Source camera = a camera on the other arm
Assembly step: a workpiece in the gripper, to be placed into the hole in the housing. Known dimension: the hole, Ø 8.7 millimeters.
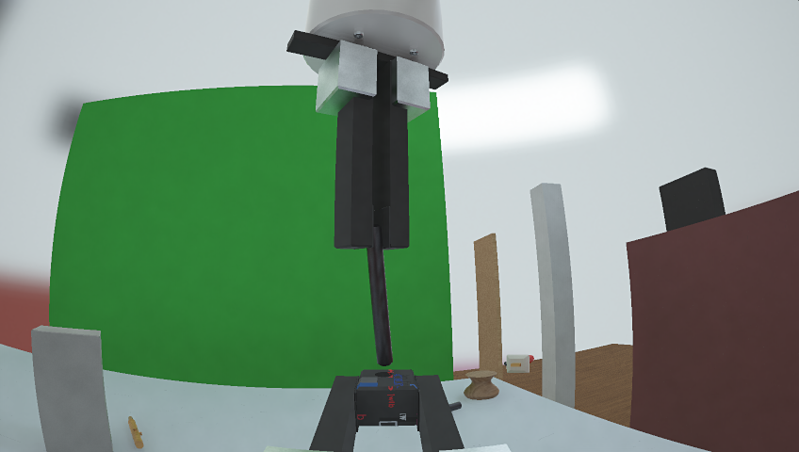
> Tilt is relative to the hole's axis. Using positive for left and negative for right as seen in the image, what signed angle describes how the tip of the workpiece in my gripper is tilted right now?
-4°
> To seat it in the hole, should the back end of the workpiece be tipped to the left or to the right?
right
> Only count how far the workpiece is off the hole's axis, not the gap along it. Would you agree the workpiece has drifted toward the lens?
No
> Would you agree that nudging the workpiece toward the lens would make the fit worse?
No
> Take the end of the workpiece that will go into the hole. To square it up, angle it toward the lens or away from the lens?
Toward the lens
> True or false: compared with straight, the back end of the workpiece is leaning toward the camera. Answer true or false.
true
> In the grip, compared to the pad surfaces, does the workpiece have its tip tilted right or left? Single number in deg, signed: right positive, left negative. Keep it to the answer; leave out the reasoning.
+5
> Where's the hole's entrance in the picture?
(383, 374)
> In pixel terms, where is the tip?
(385, 364)
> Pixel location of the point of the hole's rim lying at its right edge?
(392, 374)
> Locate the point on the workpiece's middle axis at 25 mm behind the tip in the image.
(380, 316)
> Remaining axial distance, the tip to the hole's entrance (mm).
4.3 mm
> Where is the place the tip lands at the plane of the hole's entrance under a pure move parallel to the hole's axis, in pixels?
(385, 372)
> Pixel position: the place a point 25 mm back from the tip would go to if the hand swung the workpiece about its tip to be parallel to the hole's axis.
(384, 316)
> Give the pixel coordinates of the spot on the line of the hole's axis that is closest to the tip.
(383, 366)
